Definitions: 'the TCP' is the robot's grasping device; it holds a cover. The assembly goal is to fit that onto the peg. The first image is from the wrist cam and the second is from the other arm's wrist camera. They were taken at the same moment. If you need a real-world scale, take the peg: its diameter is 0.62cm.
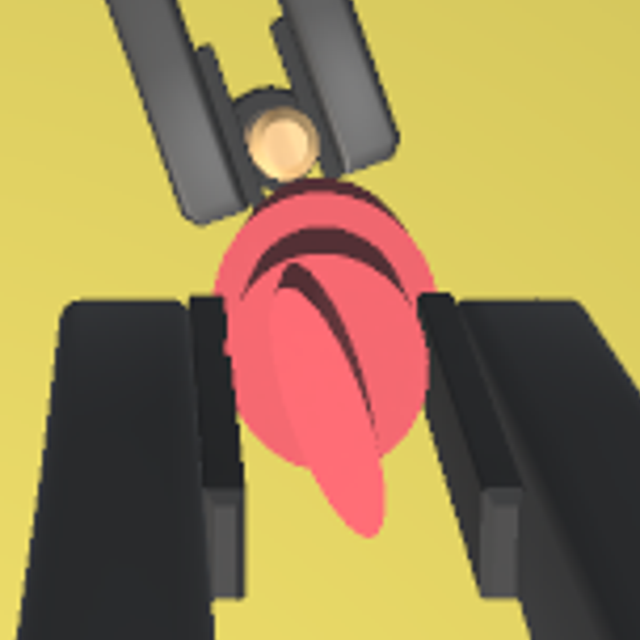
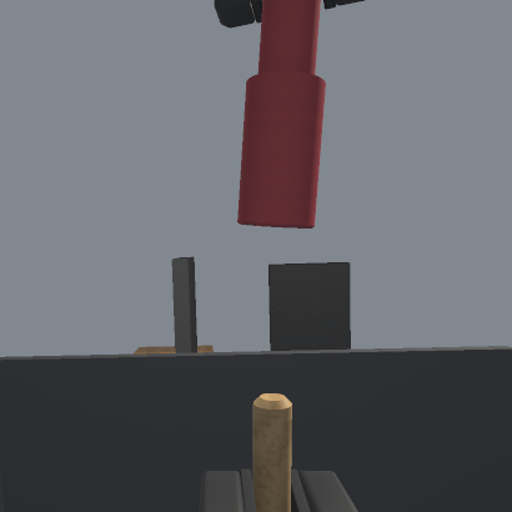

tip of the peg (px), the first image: (284, 143)
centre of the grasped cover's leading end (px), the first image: (324, 273)
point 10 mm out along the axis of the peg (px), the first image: (289, 146)
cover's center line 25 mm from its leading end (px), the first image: (325, 315)
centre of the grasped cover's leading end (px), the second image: (275, 226)
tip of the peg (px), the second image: (272, 396)
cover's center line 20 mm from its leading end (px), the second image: (284, 106)
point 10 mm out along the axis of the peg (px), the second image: (273, 334)
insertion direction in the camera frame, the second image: [0.00, 1.00, 0.08]
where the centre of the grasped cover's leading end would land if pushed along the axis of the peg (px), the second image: (273, 382)
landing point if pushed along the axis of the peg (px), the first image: (304, 243)
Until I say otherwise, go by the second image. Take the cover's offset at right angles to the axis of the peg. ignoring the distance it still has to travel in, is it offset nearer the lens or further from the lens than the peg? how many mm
further from the lens, 8 mm
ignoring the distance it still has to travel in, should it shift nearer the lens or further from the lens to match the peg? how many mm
nearer the lens, 8 mm
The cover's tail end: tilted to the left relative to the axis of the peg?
no
